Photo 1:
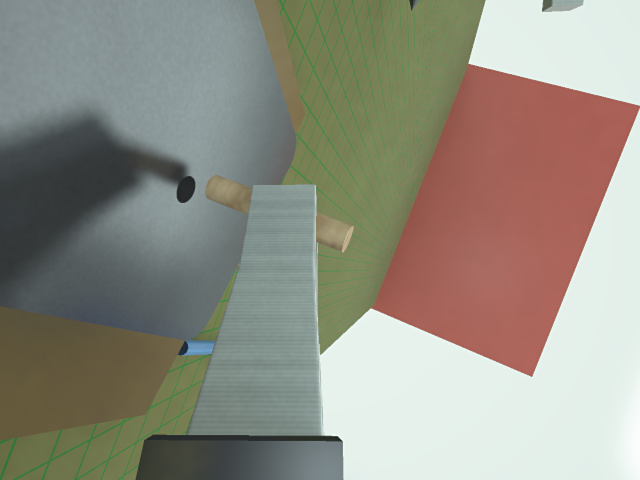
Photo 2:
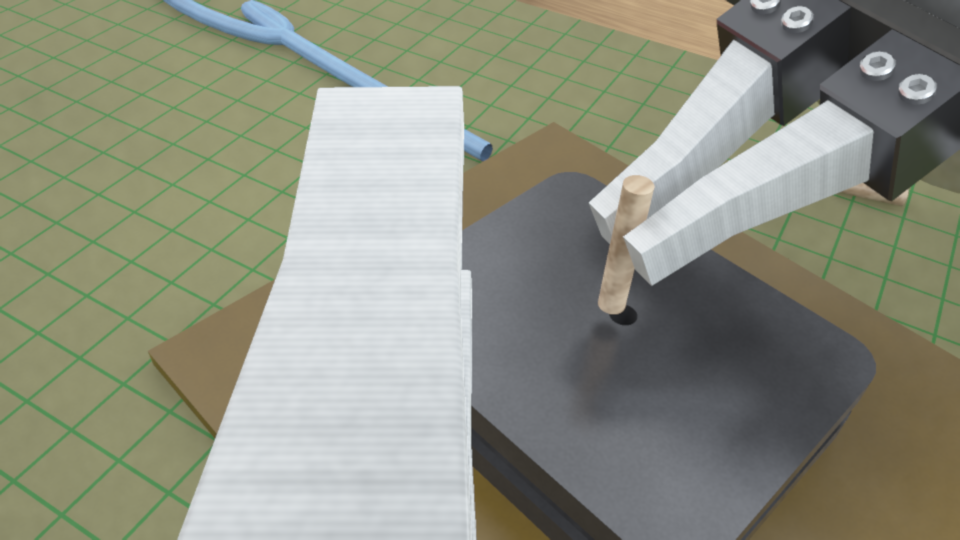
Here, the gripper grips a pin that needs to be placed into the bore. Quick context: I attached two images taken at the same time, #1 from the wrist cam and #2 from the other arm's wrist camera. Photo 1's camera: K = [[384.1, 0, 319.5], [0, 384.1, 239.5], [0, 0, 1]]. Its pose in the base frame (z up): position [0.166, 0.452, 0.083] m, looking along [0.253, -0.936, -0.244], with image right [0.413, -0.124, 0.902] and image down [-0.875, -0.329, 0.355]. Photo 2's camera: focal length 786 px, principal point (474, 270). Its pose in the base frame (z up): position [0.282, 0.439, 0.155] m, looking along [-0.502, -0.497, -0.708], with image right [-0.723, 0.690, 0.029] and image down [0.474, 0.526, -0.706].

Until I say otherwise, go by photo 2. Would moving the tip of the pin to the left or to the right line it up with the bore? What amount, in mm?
2.7 mm right
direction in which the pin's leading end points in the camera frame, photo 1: [-0.90, -0.36, 0.24]
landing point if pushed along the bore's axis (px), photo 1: (196, 180)
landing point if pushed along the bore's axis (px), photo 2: (608, 318)
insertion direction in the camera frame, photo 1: [-0.90, -0.36, 0.24]
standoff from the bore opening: 4.2 mm
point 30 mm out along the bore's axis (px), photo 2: (651, 201)
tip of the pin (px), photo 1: (213, 187)
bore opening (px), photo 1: (186, 189)
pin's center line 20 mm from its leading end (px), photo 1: (298, 220)
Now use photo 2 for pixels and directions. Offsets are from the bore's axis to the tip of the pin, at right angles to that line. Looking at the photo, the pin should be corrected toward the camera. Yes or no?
No
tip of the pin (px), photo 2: (611, 304)
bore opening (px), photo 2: (623, 314)
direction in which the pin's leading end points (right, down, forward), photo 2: [-0.03, 0.71, 0.71]
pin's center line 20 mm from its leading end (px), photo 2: (628, 229)
